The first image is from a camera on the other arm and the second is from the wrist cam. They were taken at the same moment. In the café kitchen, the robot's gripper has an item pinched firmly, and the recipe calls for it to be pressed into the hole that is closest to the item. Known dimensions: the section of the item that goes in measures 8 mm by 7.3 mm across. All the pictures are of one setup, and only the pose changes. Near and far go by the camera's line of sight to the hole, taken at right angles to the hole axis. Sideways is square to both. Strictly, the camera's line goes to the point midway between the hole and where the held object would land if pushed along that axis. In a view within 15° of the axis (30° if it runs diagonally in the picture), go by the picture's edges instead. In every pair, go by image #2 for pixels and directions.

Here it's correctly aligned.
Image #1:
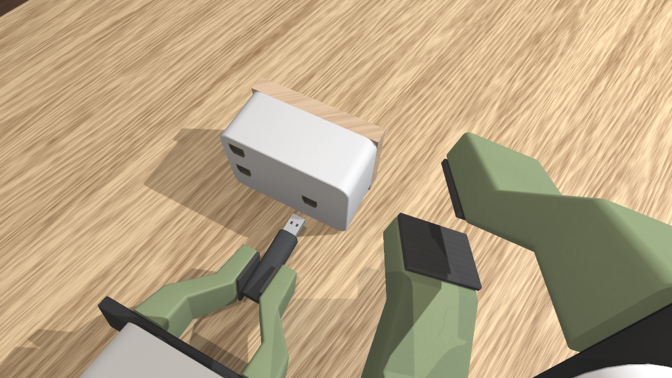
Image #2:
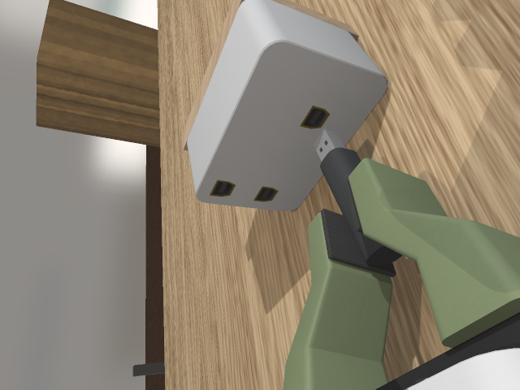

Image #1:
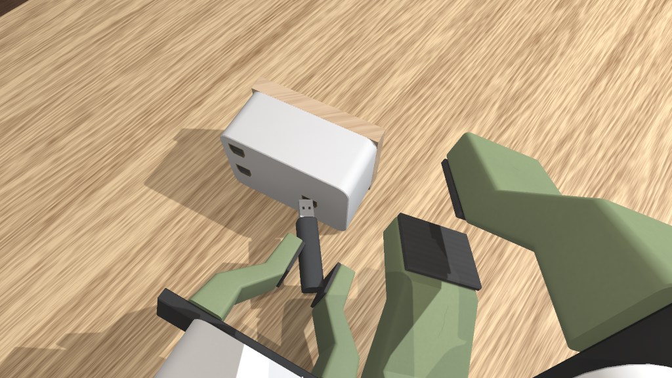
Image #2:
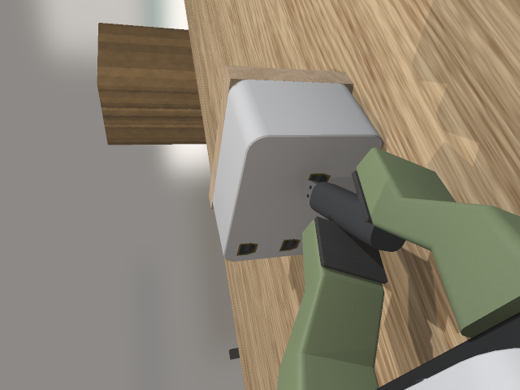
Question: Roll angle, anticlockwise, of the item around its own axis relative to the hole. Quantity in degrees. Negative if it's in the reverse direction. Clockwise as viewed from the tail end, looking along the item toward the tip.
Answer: -14
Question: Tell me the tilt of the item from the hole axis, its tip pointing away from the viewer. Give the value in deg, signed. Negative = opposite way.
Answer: 30
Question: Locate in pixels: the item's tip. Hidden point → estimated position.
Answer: [311, 190]
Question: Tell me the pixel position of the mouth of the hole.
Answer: [317, 182]

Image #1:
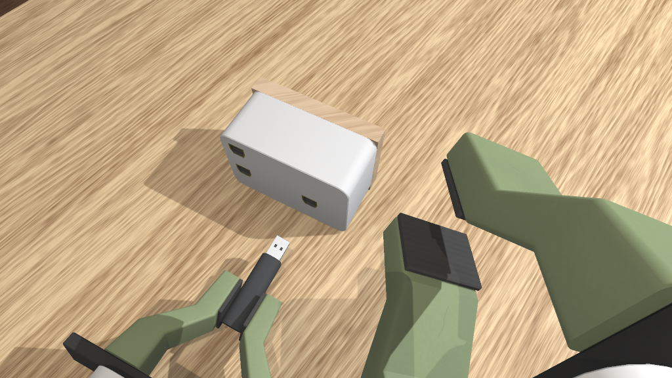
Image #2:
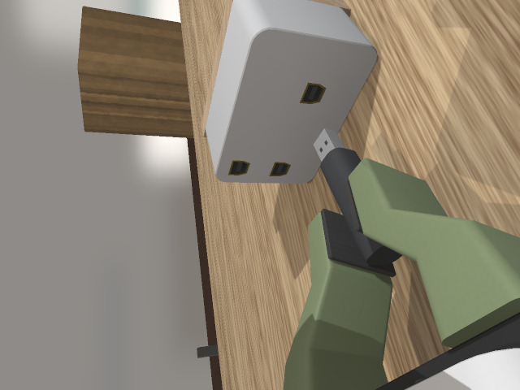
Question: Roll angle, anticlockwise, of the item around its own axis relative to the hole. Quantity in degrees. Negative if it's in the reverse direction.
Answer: -9
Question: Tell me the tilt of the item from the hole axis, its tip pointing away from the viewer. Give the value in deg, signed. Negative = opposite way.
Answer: 0
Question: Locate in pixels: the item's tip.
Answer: [326, 138]
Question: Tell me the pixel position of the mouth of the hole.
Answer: [313, 94]

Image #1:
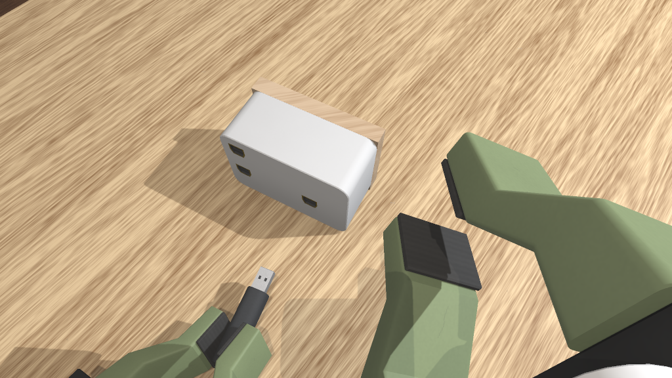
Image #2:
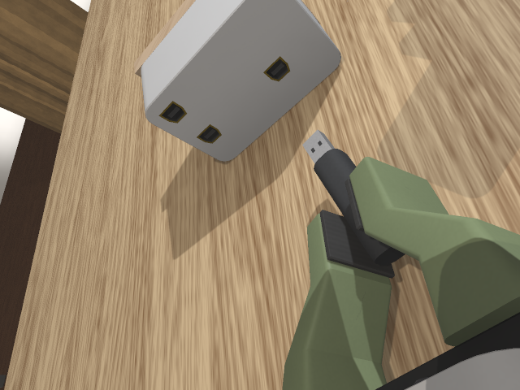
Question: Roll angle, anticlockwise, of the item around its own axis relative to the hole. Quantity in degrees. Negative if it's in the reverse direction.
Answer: 4
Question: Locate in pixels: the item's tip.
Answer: [315, 140]
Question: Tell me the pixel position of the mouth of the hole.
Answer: [278, 70]
